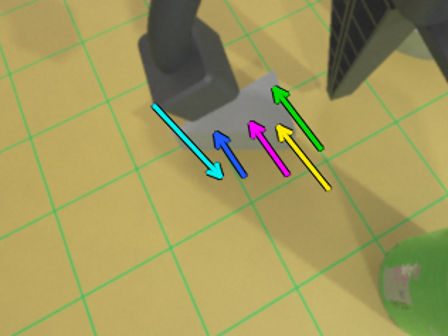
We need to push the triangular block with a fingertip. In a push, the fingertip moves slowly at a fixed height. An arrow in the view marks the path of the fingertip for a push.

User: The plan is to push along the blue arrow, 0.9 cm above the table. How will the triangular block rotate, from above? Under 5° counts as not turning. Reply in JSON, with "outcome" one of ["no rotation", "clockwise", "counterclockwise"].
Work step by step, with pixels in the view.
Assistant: The push goes from [244, 175] to [216, 134].
In the view, it goes mostly up.
The center of mass is at [249, 120]. Projected to the push's height, it's at [249, 125].
The push's line passes left of the center of mass.
Pushing up, left of the center of mass, turns it clockwise.
Answer: {"outcome": "clockwise"}
